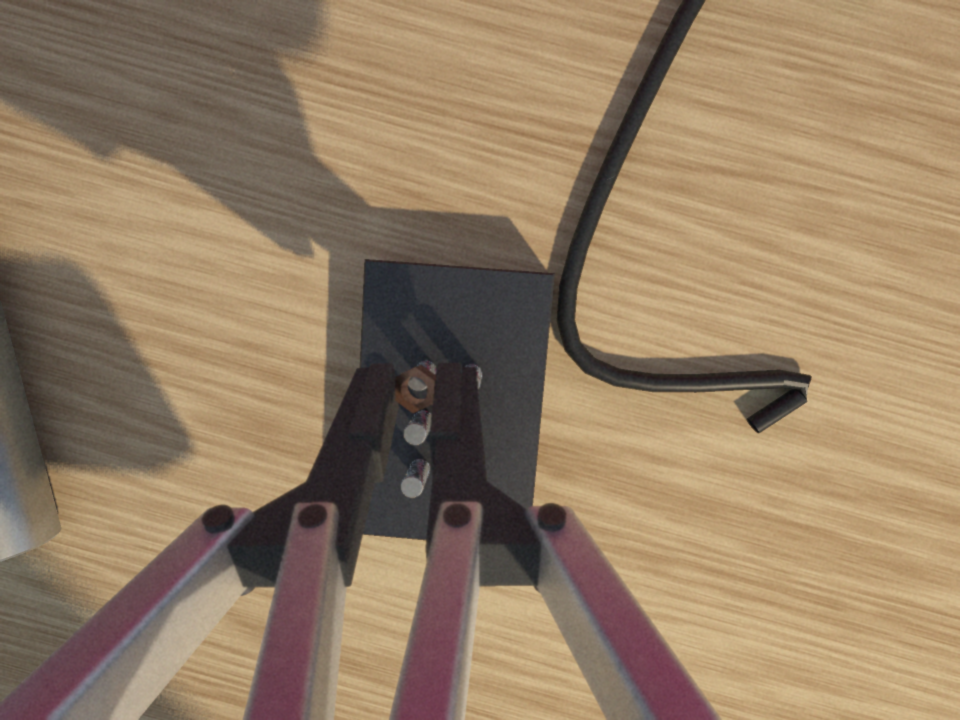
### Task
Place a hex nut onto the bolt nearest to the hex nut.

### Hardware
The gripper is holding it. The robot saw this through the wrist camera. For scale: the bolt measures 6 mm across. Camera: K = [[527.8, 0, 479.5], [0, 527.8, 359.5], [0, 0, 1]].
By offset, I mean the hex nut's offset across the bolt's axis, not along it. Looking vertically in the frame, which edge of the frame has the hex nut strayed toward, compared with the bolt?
The bottom edge
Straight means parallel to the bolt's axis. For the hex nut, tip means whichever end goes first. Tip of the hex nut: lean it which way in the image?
Left
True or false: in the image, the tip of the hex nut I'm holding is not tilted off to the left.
True
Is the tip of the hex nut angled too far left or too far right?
Too far right
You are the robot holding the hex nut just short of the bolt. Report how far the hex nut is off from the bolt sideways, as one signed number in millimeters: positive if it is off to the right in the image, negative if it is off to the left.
+1.3 mm
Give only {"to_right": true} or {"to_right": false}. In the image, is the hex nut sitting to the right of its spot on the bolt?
{"to_right": true}
